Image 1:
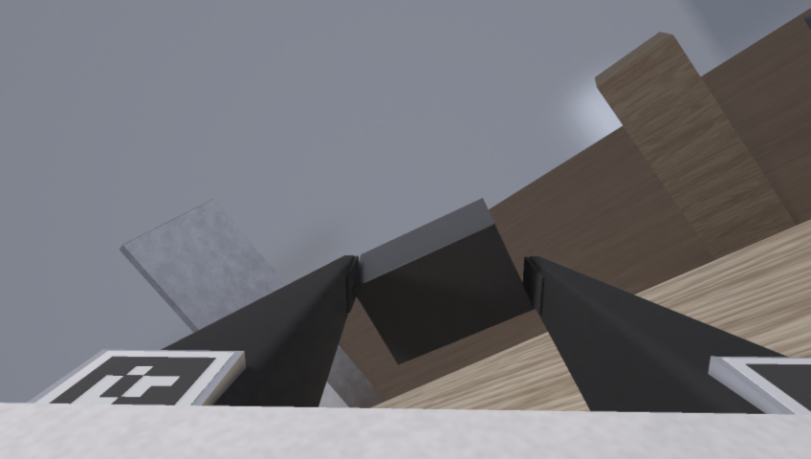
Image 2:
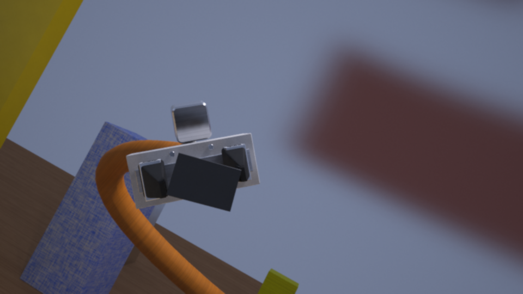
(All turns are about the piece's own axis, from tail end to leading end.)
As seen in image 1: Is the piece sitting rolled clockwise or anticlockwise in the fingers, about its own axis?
anticlockwise
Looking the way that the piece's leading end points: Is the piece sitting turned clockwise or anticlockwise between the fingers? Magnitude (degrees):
anticlockwise, 27°
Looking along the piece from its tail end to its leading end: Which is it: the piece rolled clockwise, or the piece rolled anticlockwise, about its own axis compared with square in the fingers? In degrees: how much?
anticlockwise, 27°
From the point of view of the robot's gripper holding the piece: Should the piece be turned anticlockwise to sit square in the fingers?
no
